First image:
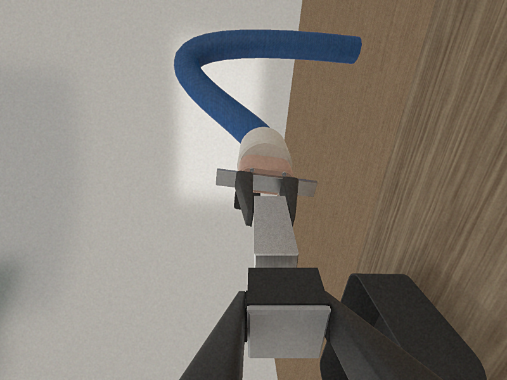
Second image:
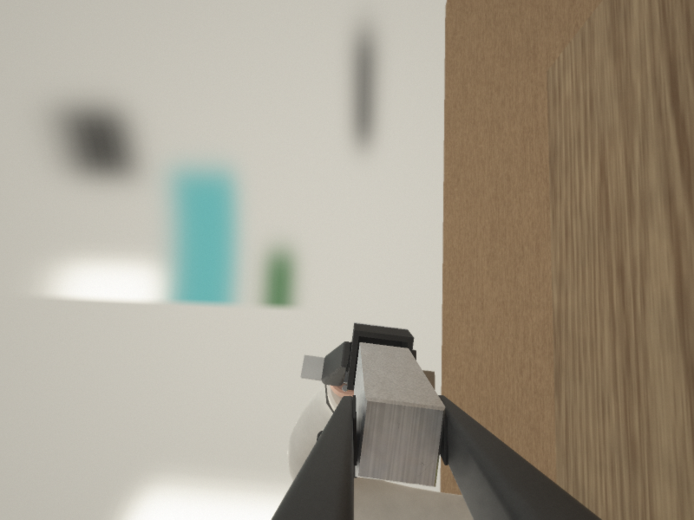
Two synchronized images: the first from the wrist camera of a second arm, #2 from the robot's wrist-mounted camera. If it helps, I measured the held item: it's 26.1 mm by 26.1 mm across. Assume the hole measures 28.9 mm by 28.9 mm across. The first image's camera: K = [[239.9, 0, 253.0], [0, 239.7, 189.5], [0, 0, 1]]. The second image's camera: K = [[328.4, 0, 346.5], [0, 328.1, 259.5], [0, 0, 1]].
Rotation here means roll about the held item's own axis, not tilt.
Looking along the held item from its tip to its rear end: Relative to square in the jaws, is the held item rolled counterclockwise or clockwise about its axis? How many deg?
7.8° counterclockwise
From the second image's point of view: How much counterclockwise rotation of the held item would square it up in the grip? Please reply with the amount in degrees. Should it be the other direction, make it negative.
7.8
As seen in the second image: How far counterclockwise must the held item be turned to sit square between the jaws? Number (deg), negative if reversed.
7.8
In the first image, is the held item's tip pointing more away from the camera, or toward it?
Toward
